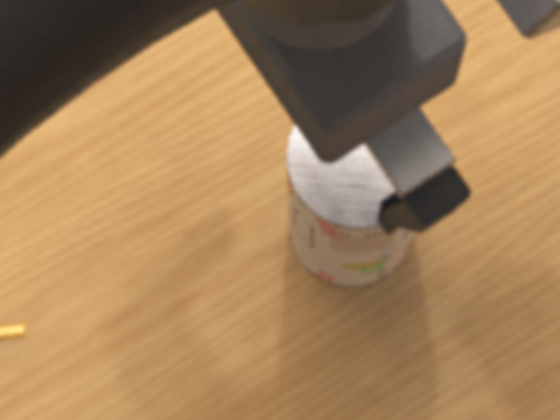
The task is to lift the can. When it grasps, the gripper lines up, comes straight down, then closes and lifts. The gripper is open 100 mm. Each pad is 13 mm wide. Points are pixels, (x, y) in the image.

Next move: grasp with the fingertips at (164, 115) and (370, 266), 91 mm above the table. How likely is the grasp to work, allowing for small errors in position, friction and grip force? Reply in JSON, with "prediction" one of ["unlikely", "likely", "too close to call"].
{"prediction": "unlikely"}
